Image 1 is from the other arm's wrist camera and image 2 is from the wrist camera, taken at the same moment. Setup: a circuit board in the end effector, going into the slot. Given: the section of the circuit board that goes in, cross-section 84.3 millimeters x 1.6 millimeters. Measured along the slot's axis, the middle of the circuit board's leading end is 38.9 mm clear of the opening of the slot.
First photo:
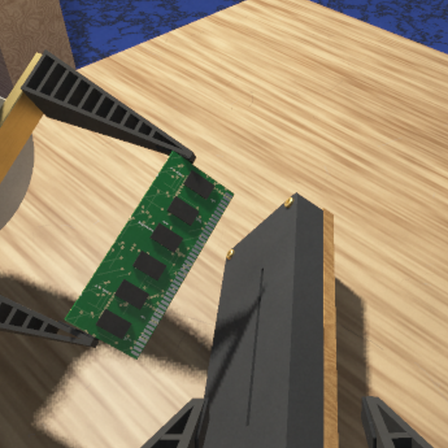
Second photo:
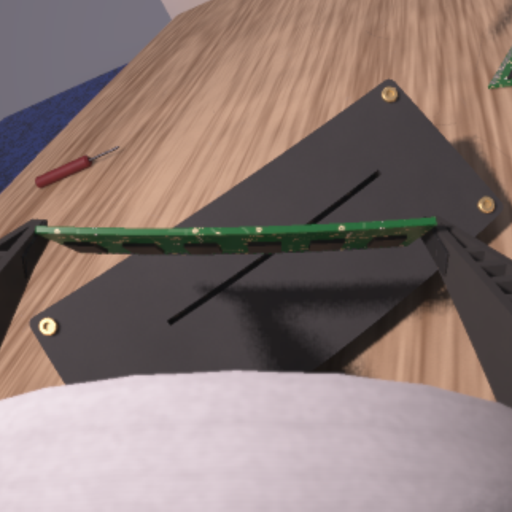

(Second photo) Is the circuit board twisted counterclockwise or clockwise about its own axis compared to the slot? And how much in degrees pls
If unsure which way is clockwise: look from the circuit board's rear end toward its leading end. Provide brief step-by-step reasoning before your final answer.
Across its leading end, its midline runs from [88, 250] to [399, 244]
Matched to the slot, that would run from [113, 339] to [364, 159]
So it's rolled about 35° clockwise
So: Clockwise, 35°

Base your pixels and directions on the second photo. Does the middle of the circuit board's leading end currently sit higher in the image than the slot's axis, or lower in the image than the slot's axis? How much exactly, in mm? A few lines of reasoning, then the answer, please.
Leading end at [241, 251], slot at [279, 246]
Gap along the axis ≈ 38.9 mm
Pushed straight in, it lands at [240, 276]
Its miss has a component of 29.3 px down in the image
Scale that way ≈ 3.08 px/mm
Offset = 29.3 / 3.08 = 9.5 mm
So: Lower, 9.5 mm

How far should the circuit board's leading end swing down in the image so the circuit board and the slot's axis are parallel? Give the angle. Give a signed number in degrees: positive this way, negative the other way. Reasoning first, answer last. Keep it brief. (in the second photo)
Leading end at [241, 251]
30 mm back along its center line: [233, 233]
If it were straight, that would be at [243, 222]
The difference has a component of 11.1 px down in the image
At about 4.59 px/mm, that's 11.1 / 4.59 = 2.4 mm
Its rear end leans asin(2.4 / 30) = 5° that way, so its leading end points up in the image
So: 5

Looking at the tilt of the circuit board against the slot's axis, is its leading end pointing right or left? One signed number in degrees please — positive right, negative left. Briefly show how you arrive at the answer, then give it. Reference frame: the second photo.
Leading end at [241, 251]
30 mm back along its center line: [233, 233]
If it were straight, that would be at [243, 222]
The difference has a component of 9.7 px left
At about 4.79 px/mm, that's 9.7 / 4.79 = 2.0 mm
Its rear end leans asin(2.0 / 30) = 4° that way, so its leading end points right
So: 4
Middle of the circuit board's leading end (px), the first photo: [187, 273]
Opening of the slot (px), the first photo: [255, 338]
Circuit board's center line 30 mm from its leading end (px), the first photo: [128, 236]
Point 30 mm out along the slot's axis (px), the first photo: [200, 309]
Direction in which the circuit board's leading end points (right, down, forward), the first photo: [0.78, 0.54, 0.33]
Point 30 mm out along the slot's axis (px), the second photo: [286, 223]
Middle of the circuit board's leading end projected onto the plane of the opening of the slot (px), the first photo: [257, 311]

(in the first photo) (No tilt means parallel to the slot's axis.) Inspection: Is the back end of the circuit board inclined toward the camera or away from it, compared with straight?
The back end is inclined 5° away from the camera.

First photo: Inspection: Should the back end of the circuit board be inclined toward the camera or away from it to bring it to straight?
The back end should be inclined 5° toward the camera.
